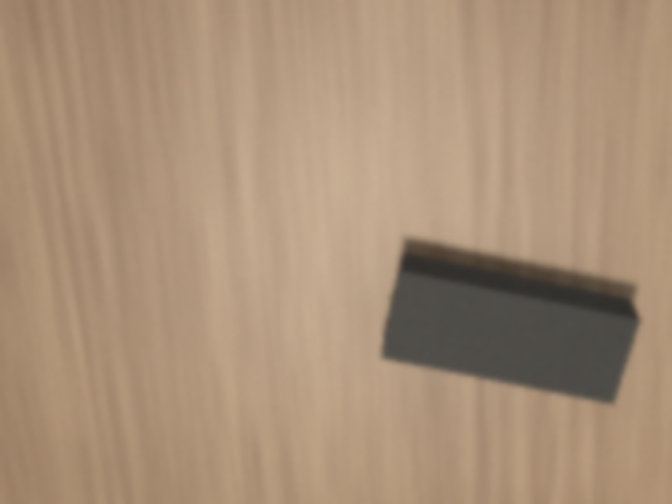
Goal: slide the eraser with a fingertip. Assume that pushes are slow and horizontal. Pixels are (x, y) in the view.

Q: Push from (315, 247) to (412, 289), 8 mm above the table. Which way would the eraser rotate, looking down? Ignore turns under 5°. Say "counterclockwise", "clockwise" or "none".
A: none
